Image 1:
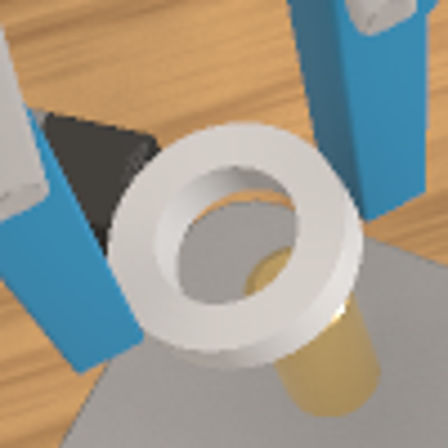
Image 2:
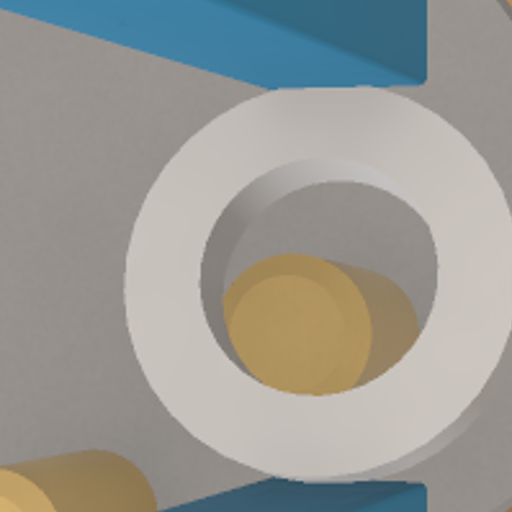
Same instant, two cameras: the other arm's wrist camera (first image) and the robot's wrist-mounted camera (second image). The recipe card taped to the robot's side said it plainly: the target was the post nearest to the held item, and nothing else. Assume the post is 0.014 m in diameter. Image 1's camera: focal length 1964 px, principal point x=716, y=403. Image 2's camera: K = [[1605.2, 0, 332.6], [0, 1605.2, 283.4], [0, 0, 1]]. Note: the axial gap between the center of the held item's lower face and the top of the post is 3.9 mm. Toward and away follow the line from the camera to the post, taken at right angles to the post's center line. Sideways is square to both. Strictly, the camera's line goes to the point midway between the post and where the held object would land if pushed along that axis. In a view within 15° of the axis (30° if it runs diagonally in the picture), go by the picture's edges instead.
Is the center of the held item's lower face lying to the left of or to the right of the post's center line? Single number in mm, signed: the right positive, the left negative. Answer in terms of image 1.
-4.0

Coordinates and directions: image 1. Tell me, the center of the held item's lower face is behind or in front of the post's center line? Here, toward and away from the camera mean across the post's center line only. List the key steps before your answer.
Image 1: leading end at x=246, y=256, post at x=293, y=285
Image 2: leading end at x=334, y=292, post at x=286, y=334
Let g be the gap along the axis, d the offset away from image 1's camera, and s the offset to the right in image 1
s ≈ -4.0 mm
In image 1 it looks 5.8 mm out along the axis: 0.49 g + 0.87 d + 0.01 s = 5.8
In image 2 it looks -3.8 mm out along the axis: 0.24 g - 0.97 d + 0.1 s = -3.8
Solving: g = 4.0 mm, d = 4.5 mm
Final answer: behind

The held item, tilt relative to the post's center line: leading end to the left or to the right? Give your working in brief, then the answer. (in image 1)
Leading end at x=246, y=256
10 mm back along its center line: x=216, y=225
If it were straight, that would be at x=228, y=219
The difference has a component of 13.5 px to the left
At about 8.1 px/mm, that's 13.5 / 8.1 = 1.7 mm
Its rear end leans asin(1.7 / 10) = 10° that way, so its leading end points to the right
Final answer: right
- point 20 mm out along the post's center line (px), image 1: x=261, y=211
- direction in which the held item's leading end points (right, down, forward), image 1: [0.14, 0.32, 0.94]
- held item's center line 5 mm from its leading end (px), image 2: x=322, y=280
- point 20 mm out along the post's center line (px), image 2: x=221, y=332
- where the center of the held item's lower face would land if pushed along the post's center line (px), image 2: x=344, y=294
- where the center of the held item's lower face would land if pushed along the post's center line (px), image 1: x=252, y=269
